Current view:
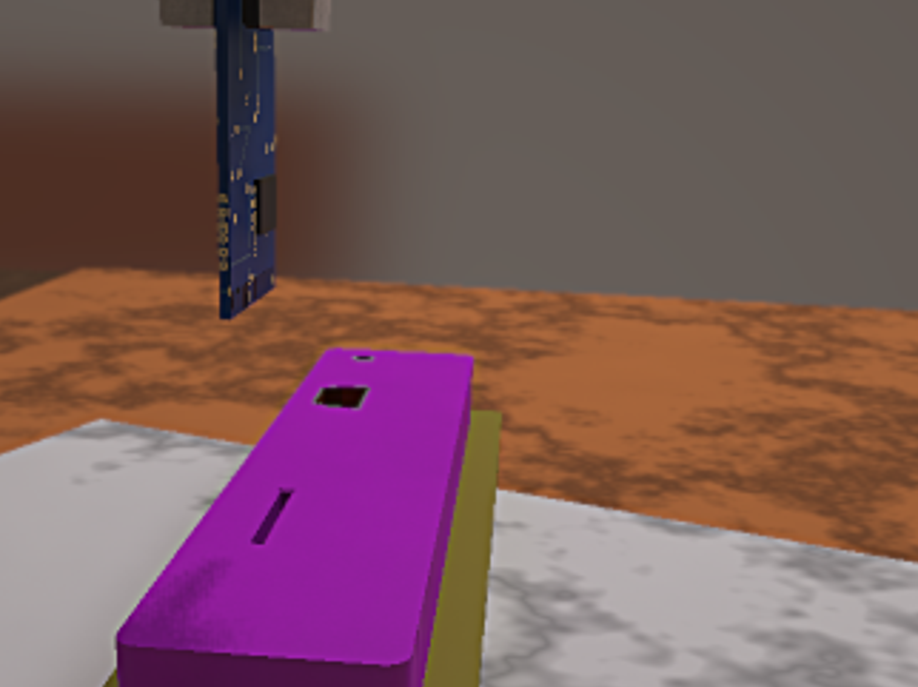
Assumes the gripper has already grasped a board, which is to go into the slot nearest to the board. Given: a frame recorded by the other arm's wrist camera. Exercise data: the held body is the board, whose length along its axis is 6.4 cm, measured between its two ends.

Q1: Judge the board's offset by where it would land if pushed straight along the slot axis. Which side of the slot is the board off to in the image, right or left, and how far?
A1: Left, 3.4 mm
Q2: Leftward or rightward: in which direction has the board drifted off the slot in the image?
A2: Leftward
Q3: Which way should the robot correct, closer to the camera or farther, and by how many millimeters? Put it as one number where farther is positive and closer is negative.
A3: +18.9 mm
